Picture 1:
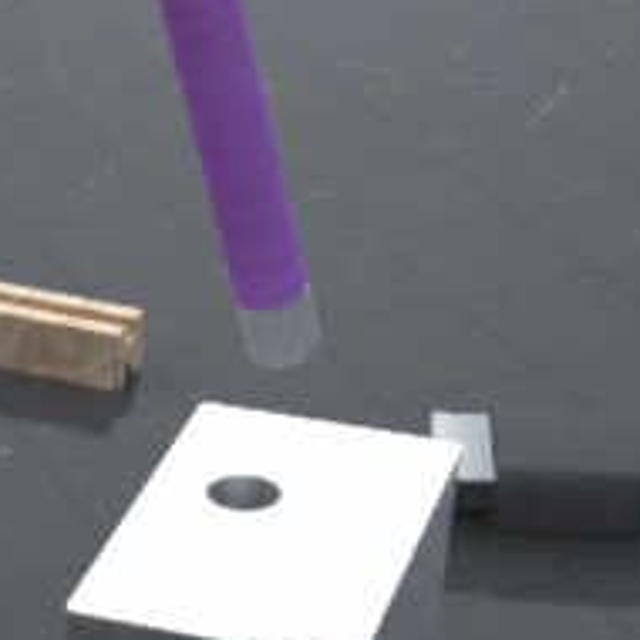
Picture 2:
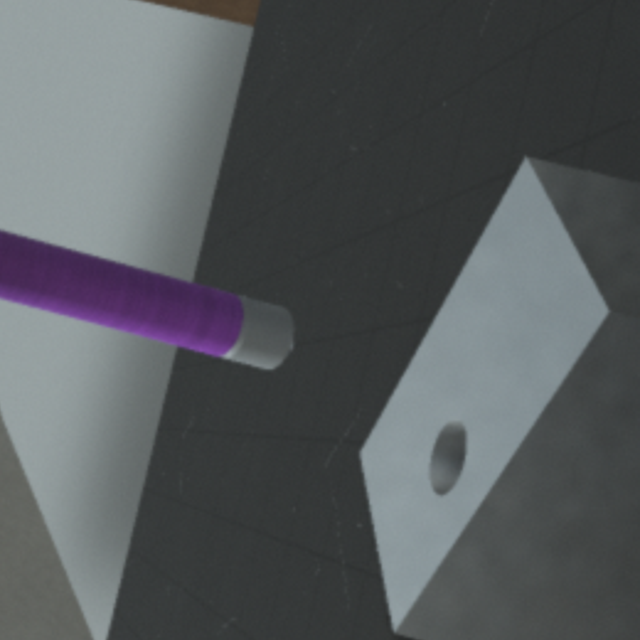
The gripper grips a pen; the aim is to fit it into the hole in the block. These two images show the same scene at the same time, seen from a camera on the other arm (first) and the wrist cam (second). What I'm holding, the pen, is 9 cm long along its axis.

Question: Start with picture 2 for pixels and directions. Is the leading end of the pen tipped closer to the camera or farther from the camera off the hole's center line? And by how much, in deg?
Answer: farther, 17°

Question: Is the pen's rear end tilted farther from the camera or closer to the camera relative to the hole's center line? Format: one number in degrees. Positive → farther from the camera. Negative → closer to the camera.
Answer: -17

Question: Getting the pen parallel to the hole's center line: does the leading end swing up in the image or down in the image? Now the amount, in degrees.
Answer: 0°
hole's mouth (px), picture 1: (243, 492)
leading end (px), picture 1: (286, 350)
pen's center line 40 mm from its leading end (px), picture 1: (214, 58)
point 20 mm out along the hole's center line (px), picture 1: (253, 360)
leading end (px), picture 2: (280, 339)
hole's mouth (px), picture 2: (447, 457)
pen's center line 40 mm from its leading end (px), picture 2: (26, 271)
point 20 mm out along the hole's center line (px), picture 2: (305, 418)
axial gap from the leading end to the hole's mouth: 26 mm
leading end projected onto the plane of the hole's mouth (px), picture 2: (463, 387)
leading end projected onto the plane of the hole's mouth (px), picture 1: (272, 528)
